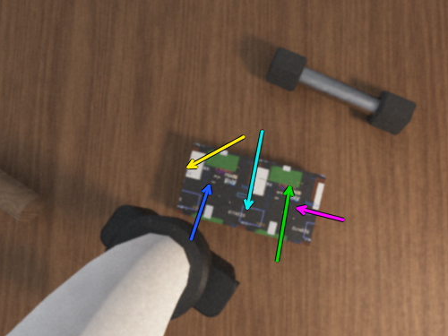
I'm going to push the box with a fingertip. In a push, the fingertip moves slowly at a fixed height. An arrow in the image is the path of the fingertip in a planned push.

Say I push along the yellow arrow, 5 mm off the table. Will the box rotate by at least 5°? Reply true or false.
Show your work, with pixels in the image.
The push goes from (243, 136) to (188, 167).
In the image, it goes mostly left.
The center of mass is at (250, 195).
The push's line passes above the center of mass.
Pushing left, above the center of mass, turns it counterclockwise.
Answer: true
